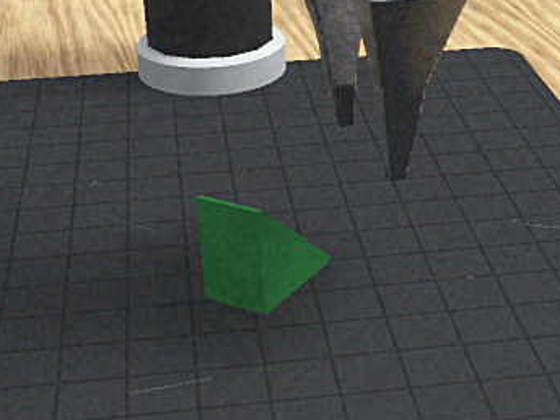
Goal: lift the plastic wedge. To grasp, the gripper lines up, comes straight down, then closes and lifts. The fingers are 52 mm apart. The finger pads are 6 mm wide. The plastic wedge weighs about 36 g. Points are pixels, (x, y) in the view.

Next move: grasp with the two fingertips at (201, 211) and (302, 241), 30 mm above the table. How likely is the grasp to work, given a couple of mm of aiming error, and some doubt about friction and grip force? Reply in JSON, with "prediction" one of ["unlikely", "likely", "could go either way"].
{"prediction": "likely"}
